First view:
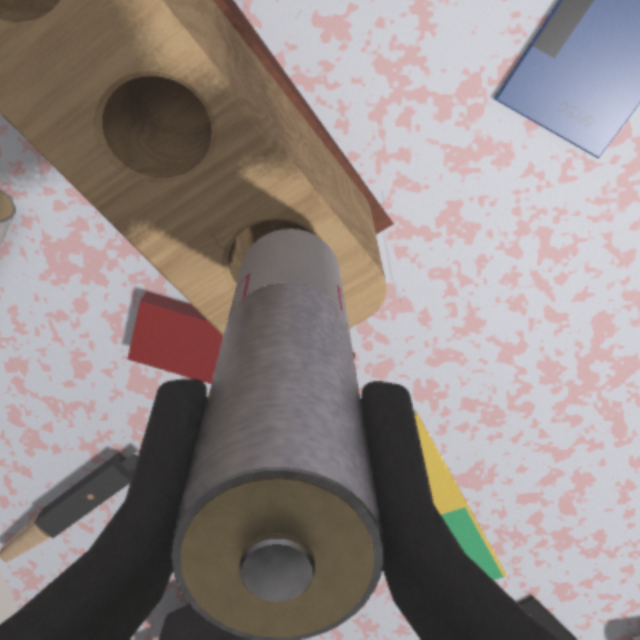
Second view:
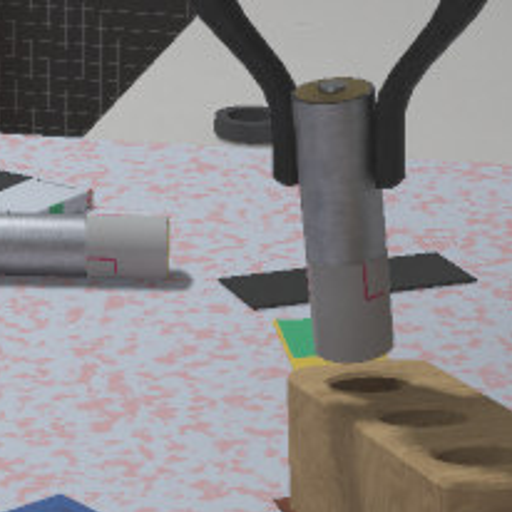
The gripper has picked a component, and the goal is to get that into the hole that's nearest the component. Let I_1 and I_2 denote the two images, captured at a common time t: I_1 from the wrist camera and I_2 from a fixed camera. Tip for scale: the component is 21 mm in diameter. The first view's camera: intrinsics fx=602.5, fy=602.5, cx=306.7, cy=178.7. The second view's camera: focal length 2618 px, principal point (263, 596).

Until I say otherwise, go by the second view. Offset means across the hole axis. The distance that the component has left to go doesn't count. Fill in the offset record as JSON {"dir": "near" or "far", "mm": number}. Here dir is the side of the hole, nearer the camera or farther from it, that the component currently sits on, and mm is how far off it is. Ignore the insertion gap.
{"dir": "near", "mm": 3}

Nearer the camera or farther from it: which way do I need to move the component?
Farther from it.

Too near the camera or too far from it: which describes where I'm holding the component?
Too near the camera.

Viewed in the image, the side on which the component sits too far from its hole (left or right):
Left

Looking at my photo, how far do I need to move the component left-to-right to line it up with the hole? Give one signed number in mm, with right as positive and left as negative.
+4 mm

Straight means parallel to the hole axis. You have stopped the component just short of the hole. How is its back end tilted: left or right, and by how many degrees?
Left, 4°

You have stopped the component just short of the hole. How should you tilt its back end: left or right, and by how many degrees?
Right, 4°

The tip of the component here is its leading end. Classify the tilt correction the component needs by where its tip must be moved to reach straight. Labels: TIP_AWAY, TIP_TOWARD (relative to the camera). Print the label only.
TIP_TOWARD
